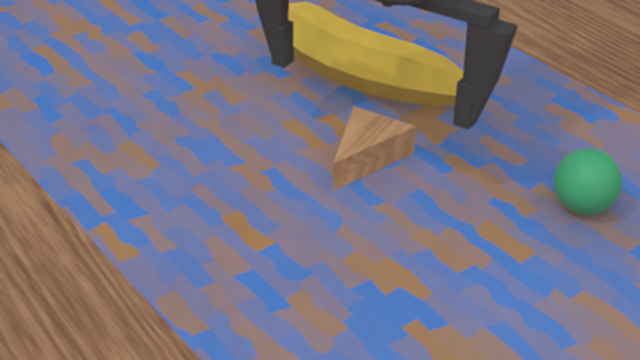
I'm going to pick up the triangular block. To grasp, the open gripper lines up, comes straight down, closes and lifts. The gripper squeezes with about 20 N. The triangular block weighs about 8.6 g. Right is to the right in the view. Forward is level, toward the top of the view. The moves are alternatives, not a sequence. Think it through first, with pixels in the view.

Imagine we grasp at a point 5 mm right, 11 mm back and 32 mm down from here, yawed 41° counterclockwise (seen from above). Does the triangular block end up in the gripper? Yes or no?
Open fingertips: [283, 165] and [471, 152]
Their height above the table: 8 mm
Way in: clear.
The fingers overlap it by 8 mm from their tips.
Width at the pads: 19 mm
Once gripped, the pads press on it about 20° from head-on.
Weight: about 8.6 g
Center of mass: [367, 144], 14 mm horizontally from the middle of where it's gripped
The pads can hold that.
Answer: Yes

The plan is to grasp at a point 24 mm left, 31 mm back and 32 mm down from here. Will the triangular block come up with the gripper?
Open fingertips: [239, 152] and [404, 216]
Their height above the table: 8 mm
Way in: clear.
Between the pads: nothing. They close 5 mm to the side of it.
Answer: No

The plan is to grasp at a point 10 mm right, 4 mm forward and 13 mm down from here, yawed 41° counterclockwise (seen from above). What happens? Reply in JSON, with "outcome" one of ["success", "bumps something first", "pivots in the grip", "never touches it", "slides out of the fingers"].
Open fingertips: [293, 116] and [480, 104]
Their height above the table: 27 mm
Way in: clear.
Between the pads: nothing. They close 11 mm short of it.
Answer: {"outcome": "never touches it"}

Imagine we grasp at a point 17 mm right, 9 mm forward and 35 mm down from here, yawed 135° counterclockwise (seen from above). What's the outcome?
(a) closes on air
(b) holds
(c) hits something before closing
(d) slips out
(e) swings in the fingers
Open fingertips: [376, 95] and [425, 195]
Their height above the table: 5 mm
Way in: a finger hits the banana at [377, 50].
Answer: c
